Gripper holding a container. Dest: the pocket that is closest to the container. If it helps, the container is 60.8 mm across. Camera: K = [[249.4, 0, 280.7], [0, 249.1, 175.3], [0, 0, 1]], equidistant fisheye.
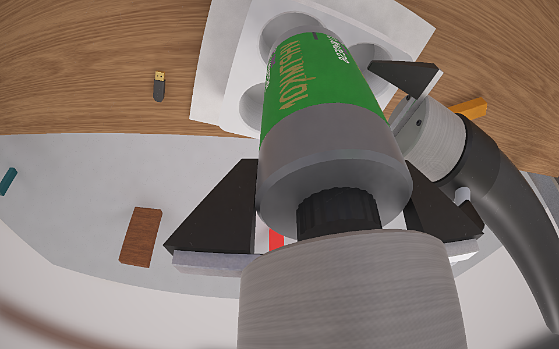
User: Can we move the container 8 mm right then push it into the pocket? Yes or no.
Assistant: No. That move goes the wrong way. Move the container 8 mm left. Then slide it straight in.
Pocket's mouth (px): [294, 46]
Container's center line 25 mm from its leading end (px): [312, 77]
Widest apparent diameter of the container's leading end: 75 px
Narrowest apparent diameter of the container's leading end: 66 px
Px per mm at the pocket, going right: 1.1
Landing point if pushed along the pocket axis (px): [303, 44]
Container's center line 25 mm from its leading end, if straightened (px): [313, 76]
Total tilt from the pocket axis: 2°
